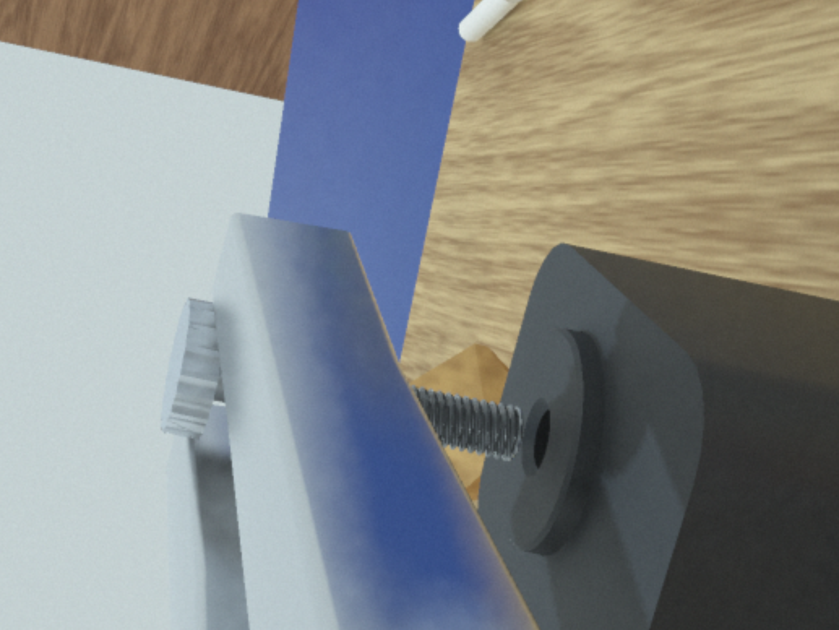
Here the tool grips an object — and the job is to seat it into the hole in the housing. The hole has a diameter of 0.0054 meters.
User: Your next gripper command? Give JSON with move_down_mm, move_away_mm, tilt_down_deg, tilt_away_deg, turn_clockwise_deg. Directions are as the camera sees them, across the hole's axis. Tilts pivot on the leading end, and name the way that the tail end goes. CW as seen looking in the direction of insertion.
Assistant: {"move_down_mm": -0.1, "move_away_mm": 0.0, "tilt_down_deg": 0, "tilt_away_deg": 0, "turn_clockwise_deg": 0}
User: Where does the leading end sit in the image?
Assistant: (514, 434)
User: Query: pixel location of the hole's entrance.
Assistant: (535, 437)
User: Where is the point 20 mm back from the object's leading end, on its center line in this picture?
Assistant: (294, 388)
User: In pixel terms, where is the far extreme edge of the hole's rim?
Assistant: (526, 435)
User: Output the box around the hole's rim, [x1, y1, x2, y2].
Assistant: [524, 407, 546, 467]
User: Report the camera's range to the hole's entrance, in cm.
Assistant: 15.2 cm
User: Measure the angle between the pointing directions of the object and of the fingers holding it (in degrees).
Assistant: 94 deg
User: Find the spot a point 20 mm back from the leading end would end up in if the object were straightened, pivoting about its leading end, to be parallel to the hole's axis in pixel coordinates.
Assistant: (294, 388)
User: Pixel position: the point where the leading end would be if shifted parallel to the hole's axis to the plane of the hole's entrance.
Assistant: (535, 438)
